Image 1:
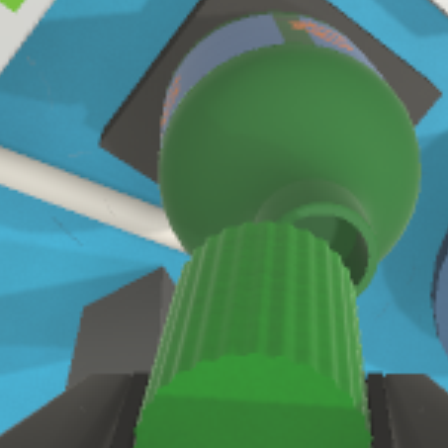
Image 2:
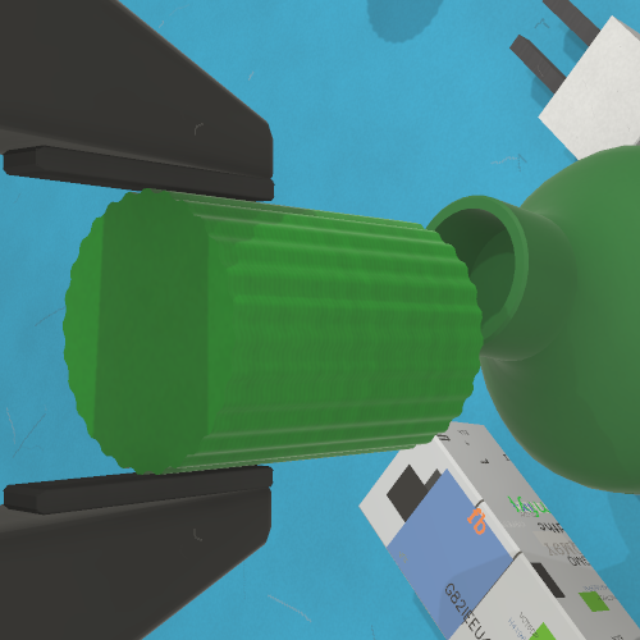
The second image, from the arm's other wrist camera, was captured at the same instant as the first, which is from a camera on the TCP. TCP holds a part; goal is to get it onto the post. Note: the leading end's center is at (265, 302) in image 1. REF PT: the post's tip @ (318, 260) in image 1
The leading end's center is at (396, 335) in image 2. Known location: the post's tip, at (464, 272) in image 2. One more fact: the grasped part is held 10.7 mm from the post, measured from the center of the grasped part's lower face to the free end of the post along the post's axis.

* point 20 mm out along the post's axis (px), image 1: (340, 329)
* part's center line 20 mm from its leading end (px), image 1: (258, 388)
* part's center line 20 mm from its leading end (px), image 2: (250, 333)
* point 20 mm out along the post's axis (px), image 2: (339, 237)
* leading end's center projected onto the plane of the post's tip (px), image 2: (459, 347)
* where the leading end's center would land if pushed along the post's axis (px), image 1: (259, 267)
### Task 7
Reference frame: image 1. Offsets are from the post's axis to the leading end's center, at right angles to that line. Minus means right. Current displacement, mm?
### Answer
9.3 mm
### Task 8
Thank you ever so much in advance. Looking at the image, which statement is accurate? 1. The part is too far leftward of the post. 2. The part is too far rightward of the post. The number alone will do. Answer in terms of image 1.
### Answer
1
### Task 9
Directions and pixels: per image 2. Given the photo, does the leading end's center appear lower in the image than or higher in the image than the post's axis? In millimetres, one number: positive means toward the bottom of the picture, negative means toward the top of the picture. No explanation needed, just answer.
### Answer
+9.2
